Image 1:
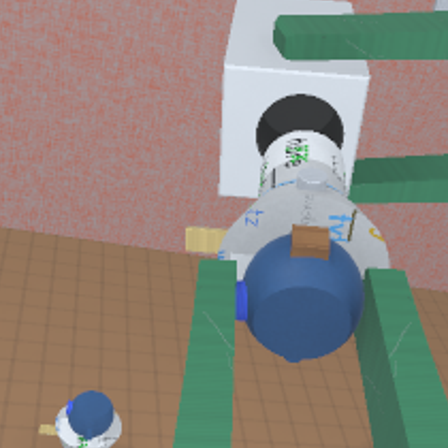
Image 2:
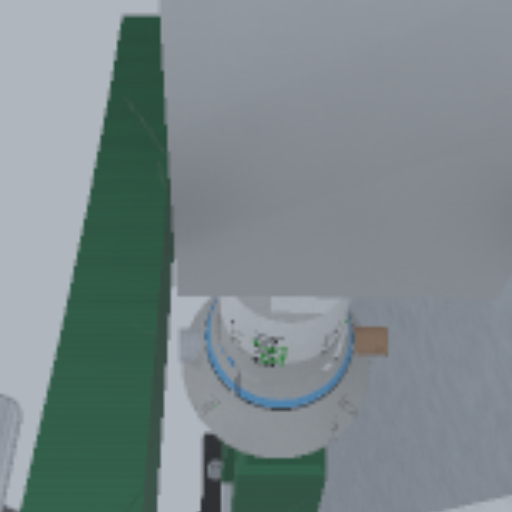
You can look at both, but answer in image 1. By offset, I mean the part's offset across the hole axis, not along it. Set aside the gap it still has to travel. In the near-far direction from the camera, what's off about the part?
It's too near the camera.

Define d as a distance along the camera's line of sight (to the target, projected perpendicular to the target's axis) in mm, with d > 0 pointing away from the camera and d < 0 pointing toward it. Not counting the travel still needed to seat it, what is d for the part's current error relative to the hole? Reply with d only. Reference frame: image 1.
-2.6
